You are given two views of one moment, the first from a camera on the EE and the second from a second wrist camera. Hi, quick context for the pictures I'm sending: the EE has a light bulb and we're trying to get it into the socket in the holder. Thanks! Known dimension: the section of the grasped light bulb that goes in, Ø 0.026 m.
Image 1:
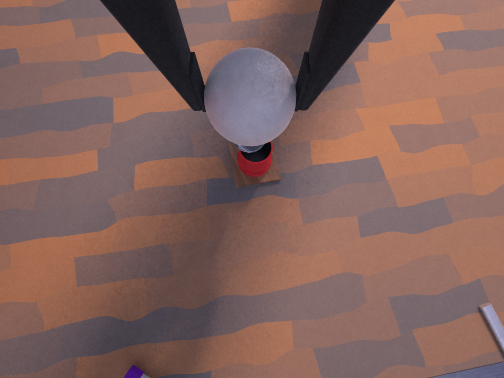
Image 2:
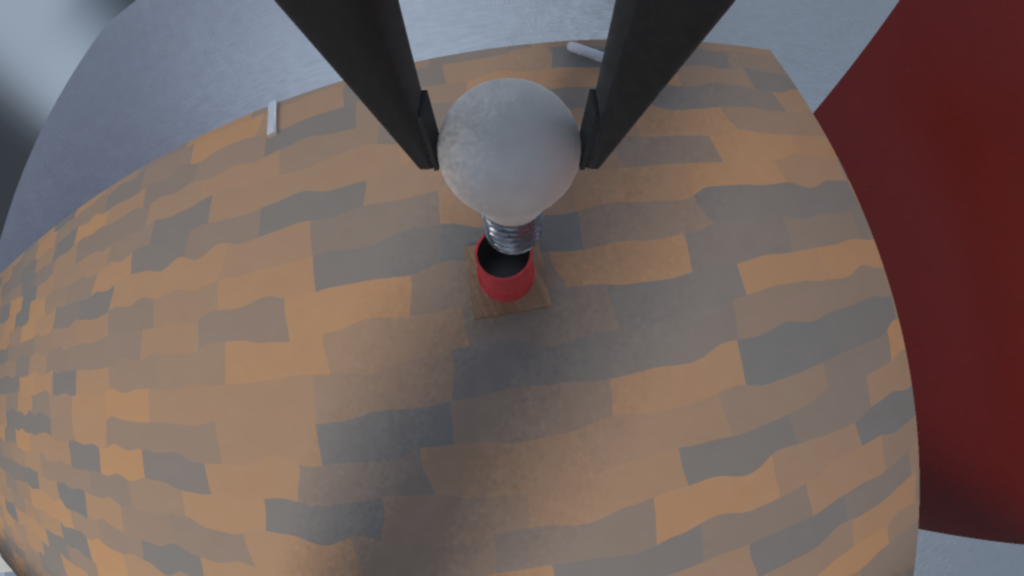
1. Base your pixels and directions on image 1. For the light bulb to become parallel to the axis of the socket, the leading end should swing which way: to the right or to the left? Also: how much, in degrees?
0°
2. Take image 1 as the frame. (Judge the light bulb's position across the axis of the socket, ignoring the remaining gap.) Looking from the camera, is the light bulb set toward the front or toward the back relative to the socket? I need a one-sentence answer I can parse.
It is set toward the front.
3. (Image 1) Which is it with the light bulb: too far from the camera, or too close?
Too close to the camera, 2 mm.
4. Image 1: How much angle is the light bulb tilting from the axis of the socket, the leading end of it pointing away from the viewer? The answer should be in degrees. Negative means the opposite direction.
5
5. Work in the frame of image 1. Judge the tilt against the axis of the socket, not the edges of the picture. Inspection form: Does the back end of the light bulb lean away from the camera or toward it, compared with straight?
The back end leans 5° toward the camera.
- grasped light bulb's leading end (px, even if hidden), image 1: (249, 136)
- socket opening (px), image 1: (255, 147)
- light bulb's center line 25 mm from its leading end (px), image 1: (249, 123)
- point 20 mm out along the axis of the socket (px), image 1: (256, 137)
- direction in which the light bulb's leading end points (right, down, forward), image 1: [-0.02, 0.14, 0.99]
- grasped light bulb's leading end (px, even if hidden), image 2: (513, 230)
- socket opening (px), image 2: (503, 252)
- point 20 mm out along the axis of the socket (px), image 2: (501, 236)
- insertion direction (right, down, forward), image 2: [0.03, 0.29, 0.96]
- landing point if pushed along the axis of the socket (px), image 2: (514, 250)
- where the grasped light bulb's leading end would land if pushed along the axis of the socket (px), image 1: (248, 148)
